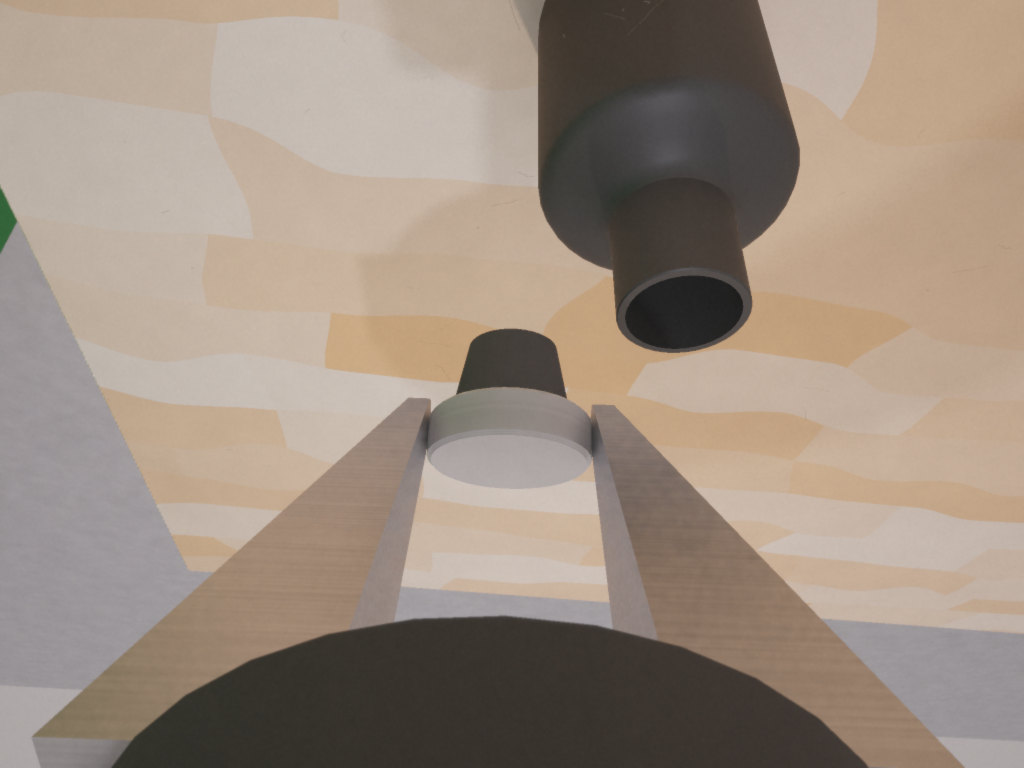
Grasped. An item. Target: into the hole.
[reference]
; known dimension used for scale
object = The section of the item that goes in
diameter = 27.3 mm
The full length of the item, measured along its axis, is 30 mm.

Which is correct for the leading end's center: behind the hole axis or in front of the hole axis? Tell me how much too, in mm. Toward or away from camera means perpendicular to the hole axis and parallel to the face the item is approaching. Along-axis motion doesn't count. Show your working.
Leading end at x=513, y=350, hole at x=683, y=314
Gap along the axis ≈ 4.5 mm
Pushed straight in, it lands at x=513, y=336
Its miss has a component of 11.0 px away from the viewer
Scale that way ≈ 2.51 px/mm
Offset = 11.0 / 2.51 = 4.4 mm
Final answer: Behind, 4.4 mm

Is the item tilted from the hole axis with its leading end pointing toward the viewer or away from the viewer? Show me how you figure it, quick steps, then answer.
If it were straight, the item would be seen about 54° from end-on
It's seen about 62° from end-on
Its rear end leans 62 - 54 = 8° away from the viewer, so its leading end points toward the viewer
Final answer: Toward

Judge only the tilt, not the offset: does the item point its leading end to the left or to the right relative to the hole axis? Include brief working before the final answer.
Leading end at x=513, y=350
20 mm back along its center line: x=510, y=424
If it were straight, that would be at x=511, y=419
The difference has a component of 2.7 px to the left
At about 4.22 px/mm, that's 2.7 / 4.22 = 0.6 mm
Its rear end leans asin(0.6 / 20) = 2° that way, so its leading end points to the right
Final answer: Right
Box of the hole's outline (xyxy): [625, 275, 743, 348]
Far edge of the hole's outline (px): x=680, y=348
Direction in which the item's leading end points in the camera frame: [0.03, -0.90, 0.44]
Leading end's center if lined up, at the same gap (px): x=685, y=329
